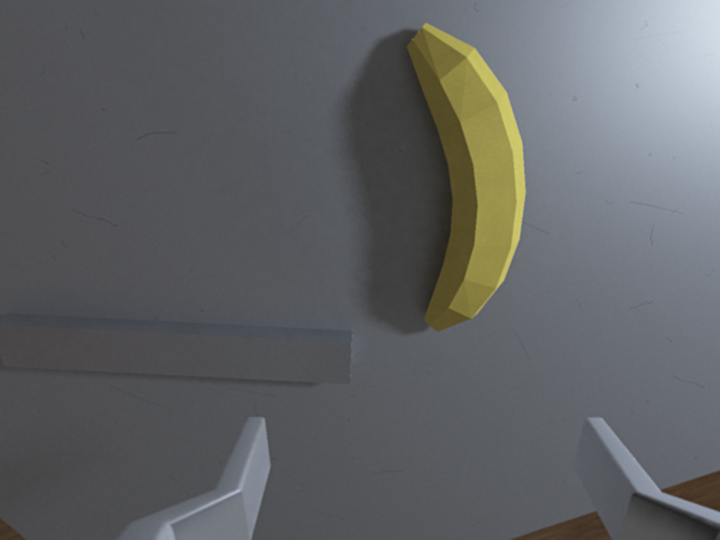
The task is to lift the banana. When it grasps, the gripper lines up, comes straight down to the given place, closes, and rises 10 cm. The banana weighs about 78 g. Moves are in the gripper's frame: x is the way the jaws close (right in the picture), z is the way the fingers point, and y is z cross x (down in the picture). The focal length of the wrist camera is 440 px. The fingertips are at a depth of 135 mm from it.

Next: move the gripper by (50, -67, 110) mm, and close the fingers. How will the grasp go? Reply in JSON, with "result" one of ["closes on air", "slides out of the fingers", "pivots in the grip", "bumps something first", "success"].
{"result": "success"}
